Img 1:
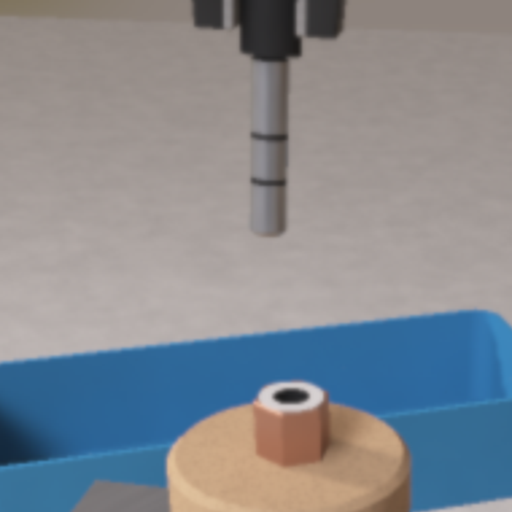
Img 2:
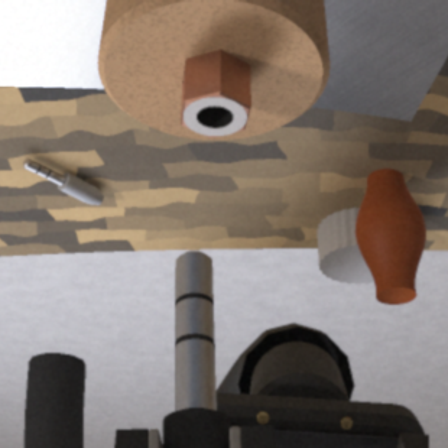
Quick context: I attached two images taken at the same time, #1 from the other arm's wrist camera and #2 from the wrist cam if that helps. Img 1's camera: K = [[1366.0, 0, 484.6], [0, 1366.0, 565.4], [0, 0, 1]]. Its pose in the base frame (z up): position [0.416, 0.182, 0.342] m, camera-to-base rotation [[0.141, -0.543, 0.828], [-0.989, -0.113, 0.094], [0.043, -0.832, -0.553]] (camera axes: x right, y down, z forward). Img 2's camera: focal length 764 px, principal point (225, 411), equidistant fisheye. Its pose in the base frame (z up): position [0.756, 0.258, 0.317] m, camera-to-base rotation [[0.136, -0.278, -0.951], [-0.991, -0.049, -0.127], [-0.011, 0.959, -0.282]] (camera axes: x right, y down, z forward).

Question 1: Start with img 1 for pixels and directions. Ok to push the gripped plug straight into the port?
No. Tilt the gripped plug's rear end 3.3° left and 6.3° towards the camera, pivoting on its tip. Move the gripped plug 2.9 mm right and 1.0 mm towards the camera. Then push it straight in.

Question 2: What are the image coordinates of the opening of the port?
(291, 396)

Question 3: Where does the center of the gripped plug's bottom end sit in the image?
(268, 234)

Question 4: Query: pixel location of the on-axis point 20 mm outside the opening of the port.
(287, 296)

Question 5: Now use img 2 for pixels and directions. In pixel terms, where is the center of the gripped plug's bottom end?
(193, 257)

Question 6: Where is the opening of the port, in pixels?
(215, 117)

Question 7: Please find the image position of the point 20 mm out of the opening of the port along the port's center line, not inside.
(213, 204)

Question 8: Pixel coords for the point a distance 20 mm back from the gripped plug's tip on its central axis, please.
(195, 362)

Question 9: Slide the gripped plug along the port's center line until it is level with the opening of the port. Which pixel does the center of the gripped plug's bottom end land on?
(198, 115)

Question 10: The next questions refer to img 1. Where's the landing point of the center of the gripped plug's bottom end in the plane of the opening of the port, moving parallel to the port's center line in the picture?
(275, 394)
